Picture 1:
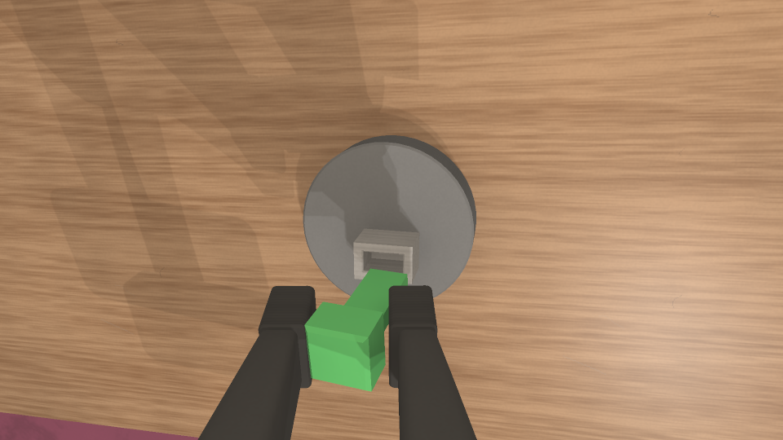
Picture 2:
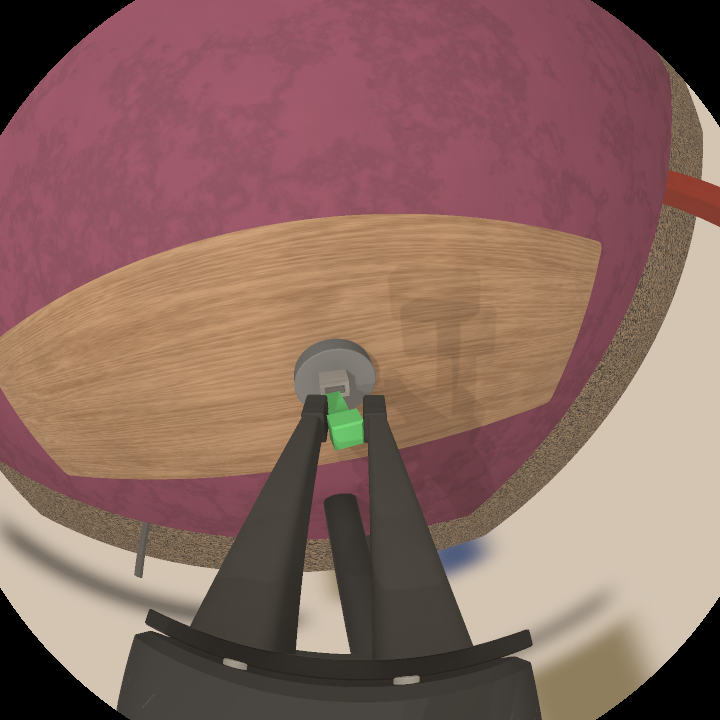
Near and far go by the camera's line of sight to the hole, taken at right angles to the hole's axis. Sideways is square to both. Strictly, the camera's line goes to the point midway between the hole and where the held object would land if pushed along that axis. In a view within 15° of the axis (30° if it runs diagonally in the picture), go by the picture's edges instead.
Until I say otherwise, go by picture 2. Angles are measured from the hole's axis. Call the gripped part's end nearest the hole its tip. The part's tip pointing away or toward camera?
away
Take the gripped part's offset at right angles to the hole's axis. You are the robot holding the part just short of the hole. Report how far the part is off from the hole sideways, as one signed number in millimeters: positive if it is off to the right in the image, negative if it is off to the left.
-3 mm
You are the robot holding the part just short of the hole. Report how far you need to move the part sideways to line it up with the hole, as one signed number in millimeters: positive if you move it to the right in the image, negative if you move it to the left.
+3 mm
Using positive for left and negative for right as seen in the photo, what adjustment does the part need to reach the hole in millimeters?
-3 mm
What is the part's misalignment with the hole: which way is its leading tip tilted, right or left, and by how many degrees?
Left, 8 degrees
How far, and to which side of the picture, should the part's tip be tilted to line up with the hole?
8° to the right
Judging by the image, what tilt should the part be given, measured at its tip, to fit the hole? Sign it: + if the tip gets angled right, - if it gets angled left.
8°
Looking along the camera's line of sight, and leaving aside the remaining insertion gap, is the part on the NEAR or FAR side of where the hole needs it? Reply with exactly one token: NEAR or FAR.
NEAR
